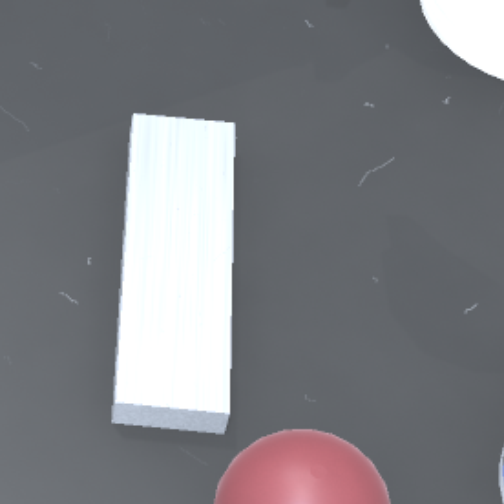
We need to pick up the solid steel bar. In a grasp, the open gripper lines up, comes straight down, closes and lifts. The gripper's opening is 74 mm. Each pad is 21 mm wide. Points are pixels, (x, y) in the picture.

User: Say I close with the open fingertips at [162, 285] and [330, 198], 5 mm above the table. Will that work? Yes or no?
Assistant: No
